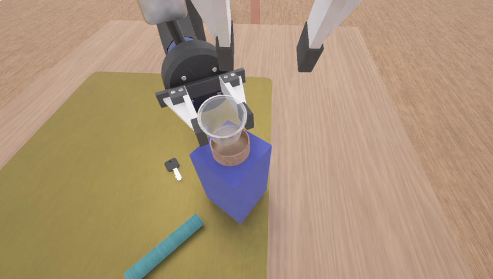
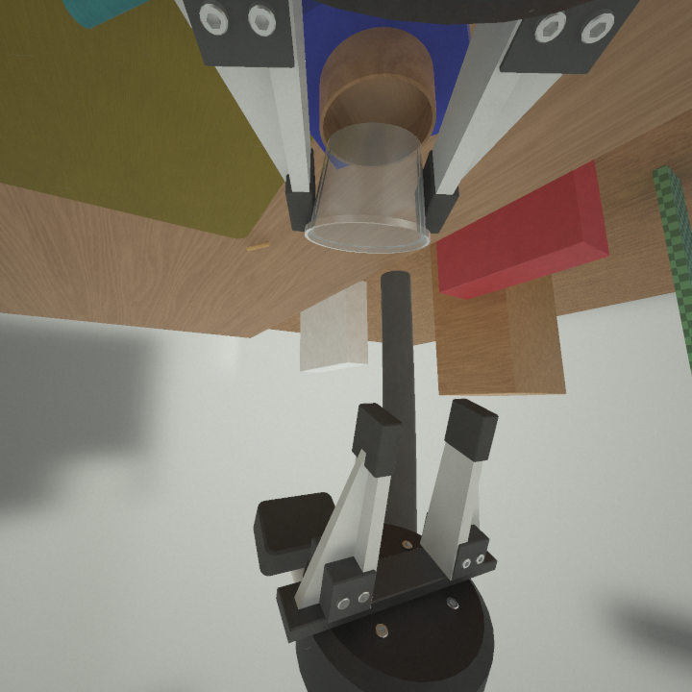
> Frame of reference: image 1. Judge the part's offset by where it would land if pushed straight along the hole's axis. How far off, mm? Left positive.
2.8 mm
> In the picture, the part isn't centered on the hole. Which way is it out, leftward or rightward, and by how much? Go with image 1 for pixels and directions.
Leftward, 2.8 mm
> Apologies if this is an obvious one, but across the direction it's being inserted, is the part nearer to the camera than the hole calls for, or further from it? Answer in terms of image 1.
further
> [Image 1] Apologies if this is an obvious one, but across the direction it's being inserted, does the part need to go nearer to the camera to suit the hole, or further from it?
nearer
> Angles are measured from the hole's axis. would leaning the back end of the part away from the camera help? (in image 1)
yes
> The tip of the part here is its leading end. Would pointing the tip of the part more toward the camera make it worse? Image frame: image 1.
No
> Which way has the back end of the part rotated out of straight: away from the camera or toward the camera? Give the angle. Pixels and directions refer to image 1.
Toward the camera, 15°
